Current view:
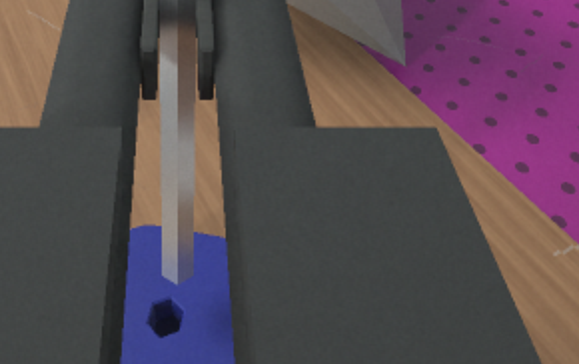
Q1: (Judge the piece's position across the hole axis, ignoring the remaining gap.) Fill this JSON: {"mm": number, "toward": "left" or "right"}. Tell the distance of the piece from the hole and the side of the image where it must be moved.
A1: {"mm": 3.8, "toward": "left"}
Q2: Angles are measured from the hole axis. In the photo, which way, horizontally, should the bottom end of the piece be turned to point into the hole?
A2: Right
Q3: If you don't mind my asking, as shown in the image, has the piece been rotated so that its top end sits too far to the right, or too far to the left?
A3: Its top end sits 6° too far to the right.
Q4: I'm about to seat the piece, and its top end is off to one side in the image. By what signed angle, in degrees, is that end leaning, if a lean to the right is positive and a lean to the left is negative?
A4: 6°
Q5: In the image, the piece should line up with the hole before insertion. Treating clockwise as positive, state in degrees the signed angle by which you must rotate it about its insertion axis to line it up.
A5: +15°
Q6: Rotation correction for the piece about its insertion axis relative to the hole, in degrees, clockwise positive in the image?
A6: +15
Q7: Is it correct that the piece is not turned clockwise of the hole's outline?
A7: Yes
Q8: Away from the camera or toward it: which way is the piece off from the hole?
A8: away
